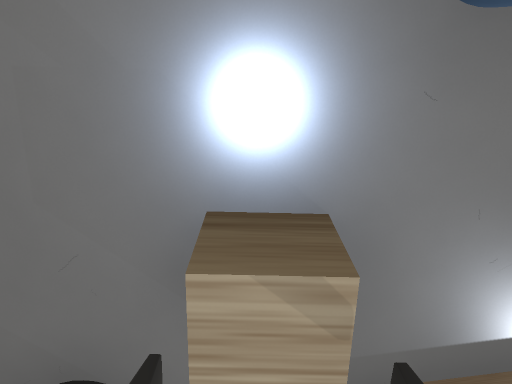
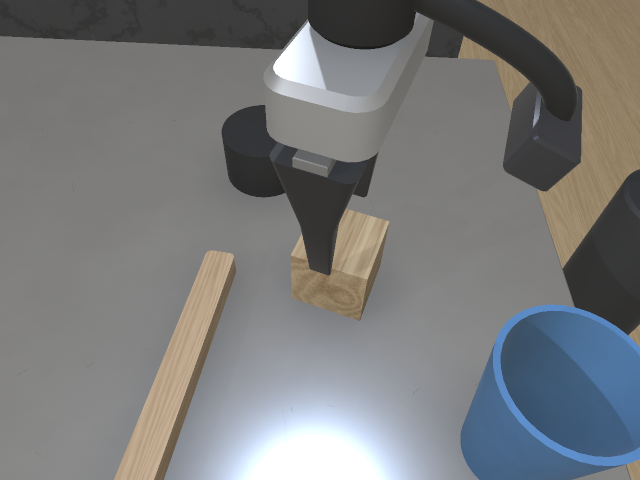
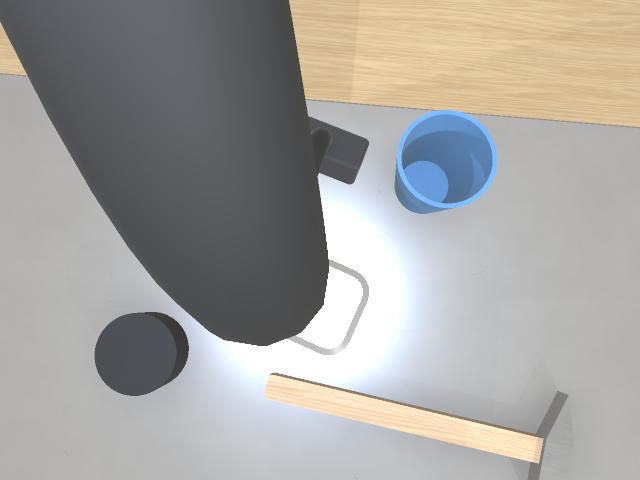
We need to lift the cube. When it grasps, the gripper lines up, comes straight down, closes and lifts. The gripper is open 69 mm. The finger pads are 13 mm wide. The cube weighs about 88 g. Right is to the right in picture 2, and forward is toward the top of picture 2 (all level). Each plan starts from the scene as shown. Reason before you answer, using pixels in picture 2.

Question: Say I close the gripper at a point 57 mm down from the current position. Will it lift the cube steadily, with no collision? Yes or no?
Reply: Open fingertips: (318, 316) and (350, 245)
Their height above the table: 5 mm
Way in: clear.
The fingers overlap it by 47 mm from their tips.
Width at the pads: 52 mm
Once gripped, the pads press on it head-on.
Weight: about 88 g
Center of mass: (339, 260), 2 mm horizontally from the middle of where it's gripped
The pads can hold that.
Answer: Yes

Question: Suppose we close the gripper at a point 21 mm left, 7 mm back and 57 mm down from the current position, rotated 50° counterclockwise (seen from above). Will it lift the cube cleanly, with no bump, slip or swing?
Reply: Open fingertips: (287, 253) and (330, 323)
Their height above the table: 5 mm
Way in: clear.
The fingers overlap it by 48 mm from their tips.
They meet a corner or a slope.
That's too steep for friction to hold.
Answer: No.
